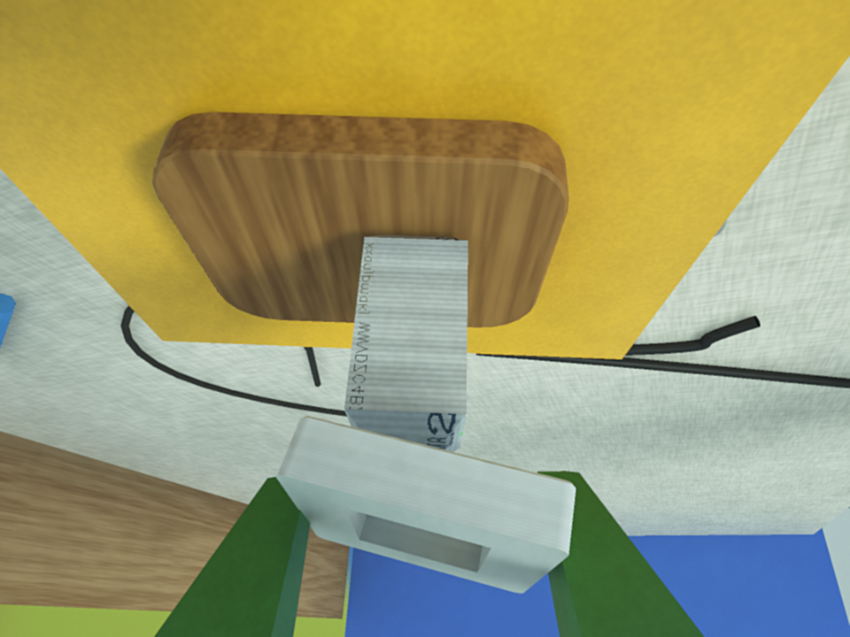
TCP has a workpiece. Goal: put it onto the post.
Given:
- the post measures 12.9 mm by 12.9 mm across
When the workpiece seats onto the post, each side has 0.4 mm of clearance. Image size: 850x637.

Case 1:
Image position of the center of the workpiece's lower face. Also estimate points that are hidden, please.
(431, 487)
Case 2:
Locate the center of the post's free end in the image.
(405, 447)
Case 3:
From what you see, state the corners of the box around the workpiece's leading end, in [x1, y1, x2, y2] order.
[298, 411, 579, 543]
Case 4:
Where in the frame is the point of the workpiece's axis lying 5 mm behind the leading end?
(419, 535)
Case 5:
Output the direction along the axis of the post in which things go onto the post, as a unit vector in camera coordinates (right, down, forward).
[0.04, -0.88, 0.48]
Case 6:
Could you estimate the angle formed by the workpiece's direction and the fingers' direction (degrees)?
26.4°
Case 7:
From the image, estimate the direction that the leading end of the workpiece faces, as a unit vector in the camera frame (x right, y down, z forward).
[0.25, -0.81, 0.53]
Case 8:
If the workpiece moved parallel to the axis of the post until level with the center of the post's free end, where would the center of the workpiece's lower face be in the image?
(432, 443)
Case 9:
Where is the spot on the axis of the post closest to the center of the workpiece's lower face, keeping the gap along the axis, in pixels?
(403, 490)
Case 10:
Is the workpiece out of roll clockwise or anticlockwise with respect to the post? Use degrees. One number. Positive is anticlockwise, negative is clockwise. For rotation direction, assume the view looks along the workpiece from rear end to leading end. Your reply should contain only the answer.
0.0
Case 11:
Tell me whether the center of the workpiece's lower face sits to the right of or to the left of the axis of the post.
Right
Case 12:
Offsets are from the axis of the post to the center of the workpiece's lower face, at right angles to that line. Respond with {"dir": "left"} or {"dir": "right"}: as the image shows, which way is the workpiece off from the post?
{"dir": "right"}
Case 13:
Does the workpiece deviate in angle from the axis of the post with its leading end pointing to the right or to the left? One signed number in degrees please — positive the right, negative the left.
12.0
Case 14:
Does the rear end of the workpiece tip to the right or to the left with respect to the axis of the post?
Left
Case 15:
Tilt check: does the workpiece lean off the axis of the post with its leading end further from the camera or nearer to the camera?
Further
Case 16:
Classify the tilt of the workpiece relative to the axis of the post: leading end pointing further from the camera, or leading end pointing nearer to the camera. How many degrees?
Further, 4.4°
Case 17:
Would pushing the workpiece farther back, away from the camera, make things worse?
No
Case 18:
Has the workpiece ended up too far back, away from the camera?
No
